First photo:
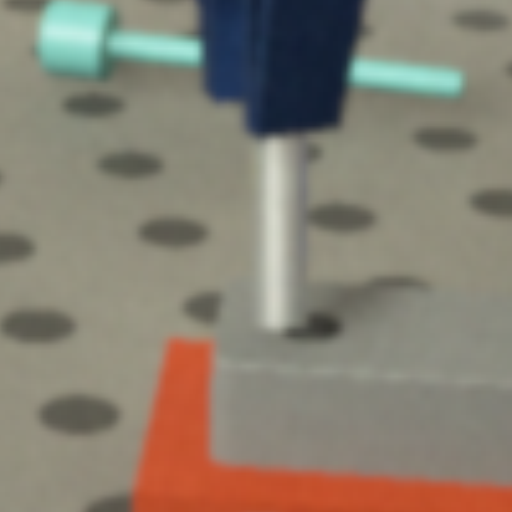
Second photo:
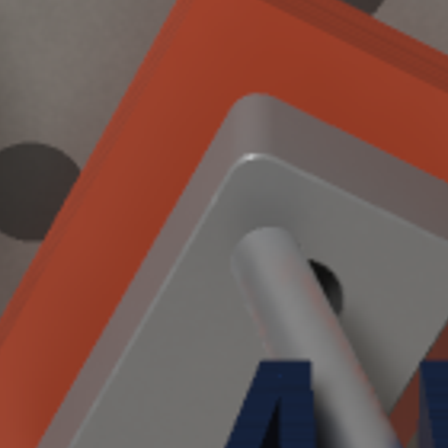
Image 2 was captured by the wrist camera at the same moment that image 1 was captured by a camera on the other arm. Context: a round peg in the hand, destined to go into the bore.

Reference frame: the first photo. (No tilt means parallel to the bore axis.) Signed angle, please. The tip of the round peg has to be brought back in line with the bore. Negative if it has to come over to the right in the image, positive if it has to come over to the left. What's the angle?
3°
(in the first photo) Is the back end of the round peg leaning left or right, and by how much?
Left, 3°
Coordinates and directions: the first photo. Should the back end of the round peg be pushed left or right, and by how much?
Right, 3°
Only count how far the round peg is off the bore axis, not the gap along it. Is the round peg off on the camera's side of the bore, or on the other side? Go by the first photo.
the camera's side
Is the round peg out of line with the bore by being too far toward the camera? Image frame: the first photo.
Yes
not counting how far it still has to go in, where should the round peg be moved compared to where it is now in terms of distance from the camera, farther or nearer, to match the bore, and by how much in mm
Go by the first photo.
farther, 4.7 mm
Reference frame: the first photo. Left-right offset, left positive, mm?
3.3 mm
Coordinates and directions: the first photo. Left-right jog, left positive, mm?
-3.3 mm
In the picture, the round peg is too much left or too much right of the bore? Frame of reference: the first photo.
Too much left
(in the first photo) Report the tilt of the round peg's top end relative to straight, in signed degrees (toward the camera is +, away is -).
-14°
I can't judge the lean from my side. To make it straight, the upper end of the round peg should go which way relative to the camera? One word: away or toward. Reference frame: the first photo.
toward
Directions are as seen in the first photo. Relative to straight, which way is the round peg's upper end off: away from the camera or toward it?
Its upper end is off away from the camera.
